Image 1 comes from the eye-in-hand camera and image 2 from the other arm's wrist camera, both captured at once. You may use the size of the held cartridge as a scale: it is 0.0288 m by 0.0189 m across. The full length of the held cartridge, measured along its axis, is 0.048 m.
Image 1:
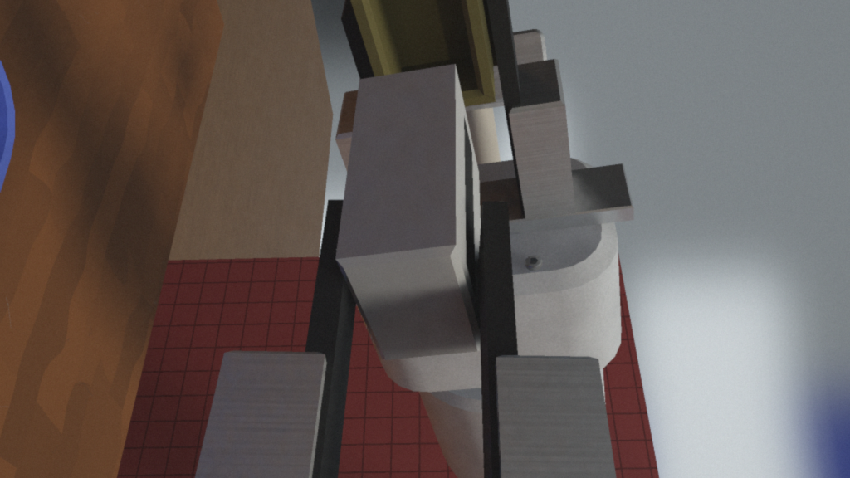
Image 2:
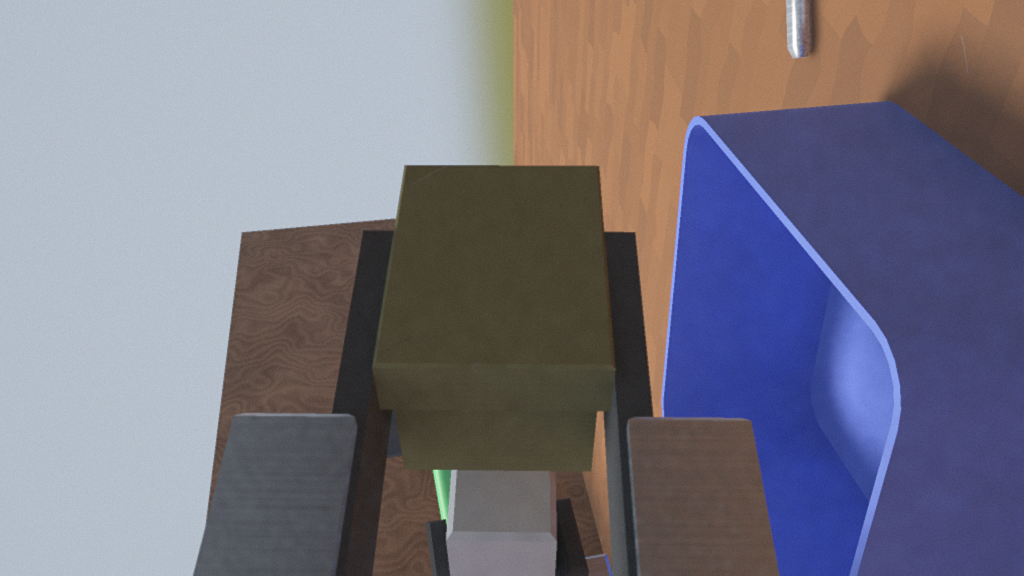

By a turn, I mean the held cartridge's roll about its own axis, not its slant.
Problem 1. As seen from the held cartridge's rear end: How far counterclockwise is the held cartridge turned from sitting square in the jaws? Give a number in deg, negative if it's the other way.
+12
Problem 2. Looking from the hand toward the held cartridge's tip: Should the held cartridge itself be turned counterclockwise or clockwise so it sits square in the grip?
Clockwise
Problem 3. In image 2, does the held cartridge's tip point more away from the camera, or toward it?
Toward
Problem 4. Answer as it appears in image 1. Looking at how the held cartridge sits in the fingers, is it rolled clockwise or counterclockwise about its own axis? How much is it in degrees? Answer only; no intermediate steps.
Counterclockwise, 12°
